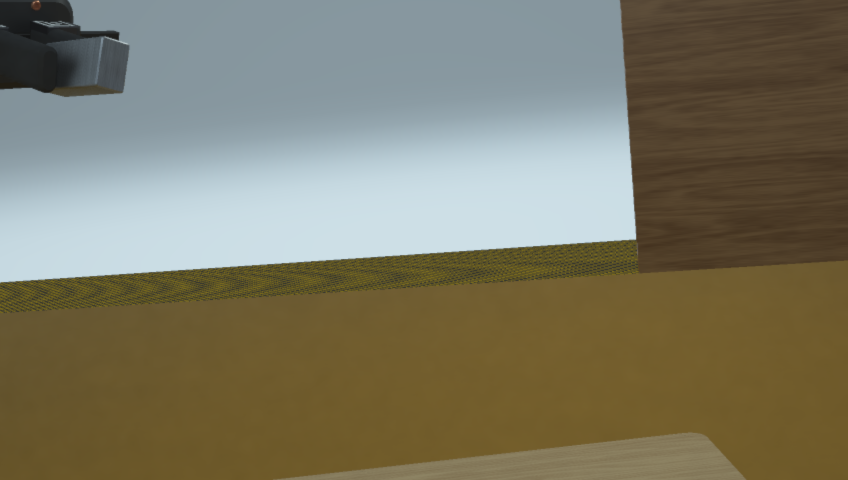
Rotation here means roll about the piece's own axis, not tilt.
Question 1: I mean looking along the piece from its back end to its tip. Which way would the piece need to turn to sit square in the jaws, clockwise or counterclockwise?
clockwise
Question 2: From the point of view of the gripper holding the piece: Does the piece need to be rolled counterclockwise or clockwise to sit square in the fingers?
clockwise
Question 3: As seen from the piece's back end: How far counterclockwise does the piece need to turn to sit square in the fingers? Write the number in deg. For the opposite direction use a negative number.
-16
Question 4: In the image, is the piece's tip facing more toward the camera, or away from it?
toward
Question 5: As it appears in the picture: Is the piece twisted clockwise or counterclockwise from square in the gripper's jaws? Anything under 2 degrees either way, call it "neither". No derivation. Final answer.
clockwise
